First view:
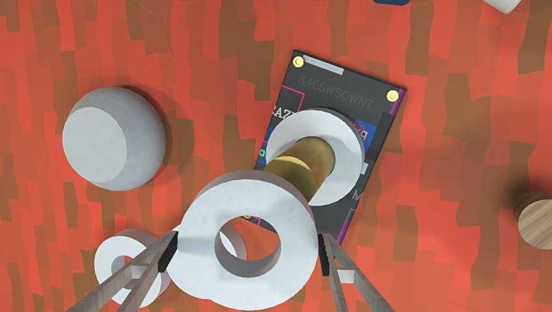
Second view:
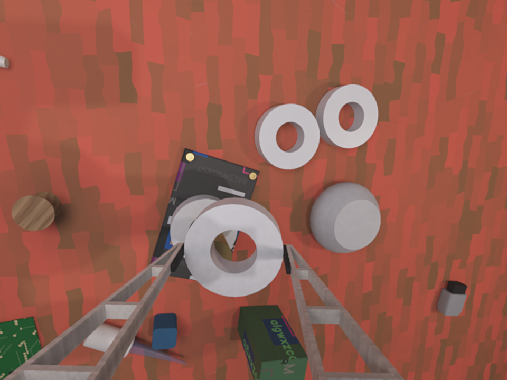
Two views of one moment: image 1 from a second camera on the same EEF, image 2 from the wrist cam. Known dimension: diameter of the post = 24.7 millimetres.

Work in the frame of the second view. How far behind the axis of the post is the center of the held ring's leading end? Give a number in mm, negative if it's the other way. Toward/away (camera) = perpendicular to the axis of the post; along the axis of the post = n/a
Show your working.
The second view: leading end at (235, 241), post at (213, 258)
The first view: leading end at (250, 232), post at (287, 183)
Let g be the gap along the axis, d the offset away from the second view's camera, and s the offset to the right in the second view
s ≈ 16.4 mm
In the second view it looks -5.0 mm out along the axis: 0.44 g + 0.89 d - 0.08 s = -5.0
In the first view it looks 25.1 mm out along the axis: 0.37 g - 0.43 d + 0.82 s = 25.1
Solving: g = 16.9 mm, d = -12.5 mm
Final answer: -12.5
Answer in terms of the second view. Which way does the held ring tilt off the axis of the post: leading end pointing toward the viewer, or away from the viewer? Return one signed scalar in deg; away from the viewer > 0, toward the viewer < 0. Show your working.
Leading end at (235, 241)
10 mm back along its center line: (234, 248)
If it were straight, that would be at (239, 248)
The difference has a component of 1.6 px toward the viewer
At about 1.62 px/mm, that's 1.6 / 1.62 = 1.0 mm
Its back end leans asin(1.0 / 10) = 6° that way, so its leading end points away from the viewer
Final answer: 6
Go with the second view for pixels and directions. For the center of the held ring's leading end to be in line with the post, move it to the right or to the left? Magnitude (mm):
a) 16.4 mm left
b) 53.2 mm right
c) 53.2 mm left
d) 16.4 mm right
a
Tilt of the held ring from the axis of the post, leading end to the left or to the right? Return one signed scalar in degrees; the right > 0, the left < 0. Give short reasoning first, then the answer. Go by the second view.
Leading end at (235, 241)
10 mm back along its center line: (234, 248)
If it were straight, that would be at (239, 248)
The difference has a component of 4.7 px to the left
At about 1.8 px/mm, that's 4.7 / 1.8 = 2.6 mm
Its back end leans asin(2.6 / 10) = 15° that way, so its leading end points to the right
Final answer: 15
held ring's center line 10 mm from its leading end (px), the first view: (248, 241)
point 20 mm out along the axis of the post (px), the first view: (274, 197)
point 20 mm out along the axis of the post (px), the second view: (218, 273)
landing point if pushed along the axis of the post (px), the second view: (230, 231)
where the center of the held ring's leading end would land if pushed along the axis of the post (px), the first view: (263, 218)
